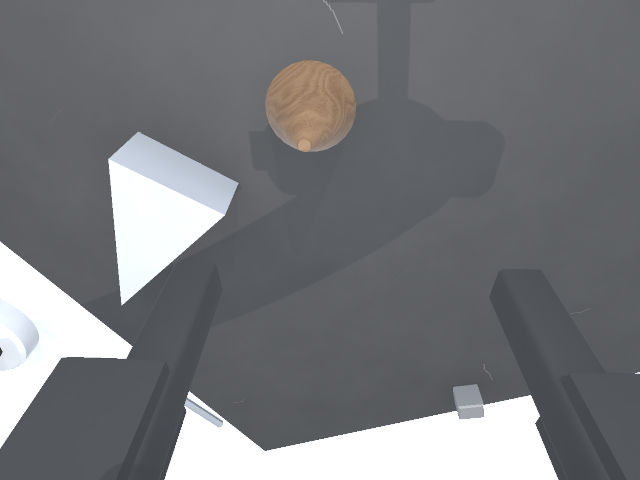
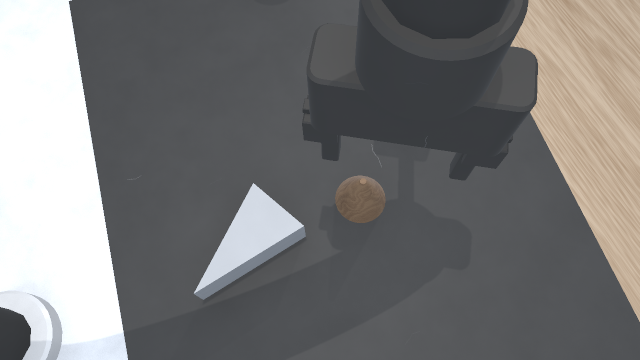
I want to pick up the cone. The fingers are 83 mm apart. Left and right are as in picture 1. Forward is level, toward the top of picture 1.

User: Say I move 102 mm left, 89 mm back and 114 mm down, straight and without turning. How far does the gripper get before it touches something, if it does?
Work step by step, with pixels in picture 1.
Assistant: Path of the gripper's tip: [355, 281] to [193, 257]
Height above the table: 125 mm to 11 mm
After 138 mm, a finger hits the triangular block at [139, 251].
Answer: About 138 mm

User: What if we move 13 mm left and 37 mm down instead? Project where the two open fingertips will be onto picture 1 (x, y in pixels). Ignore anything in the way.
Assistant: [211, 211] and [427, 215]

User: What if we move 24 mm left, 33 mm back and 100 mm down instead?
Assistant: [229, 198] and [375, 201]

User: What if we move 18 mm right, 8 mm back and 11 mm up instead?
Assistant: [276, 324] and [561, 332]

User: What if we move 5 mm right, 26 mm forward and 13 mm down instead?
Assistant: [233, 183] and [519, 187]
